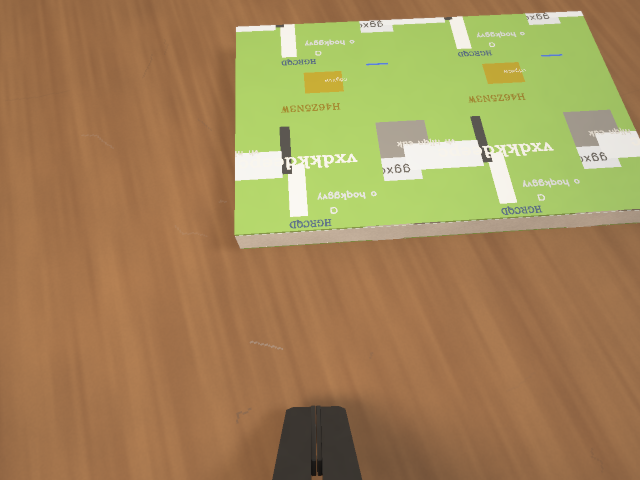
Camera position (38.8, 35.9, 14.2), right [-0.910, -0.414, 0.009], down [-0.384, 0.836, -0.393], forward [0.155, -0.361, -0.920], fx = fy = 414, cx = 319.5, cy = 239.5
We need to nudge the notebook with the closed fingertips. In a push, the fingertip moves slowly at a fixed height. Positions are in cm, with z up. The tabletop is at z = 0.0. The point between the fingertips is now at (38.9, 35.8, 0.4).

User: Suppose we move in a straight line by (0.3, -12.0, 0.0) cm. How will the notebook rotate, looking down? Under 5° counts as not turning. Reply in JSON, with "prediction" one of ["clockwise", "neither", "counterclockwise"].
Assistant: {"prediction": "neither"}

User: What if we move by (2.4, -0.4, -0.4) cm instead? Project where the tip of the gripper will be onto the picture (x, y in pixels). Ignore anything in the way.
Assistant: (253, 369)

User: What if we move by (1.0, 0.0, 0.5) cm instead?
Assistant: (285, 397)

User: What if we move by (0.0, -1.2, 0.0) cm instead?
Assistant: (331, 375)
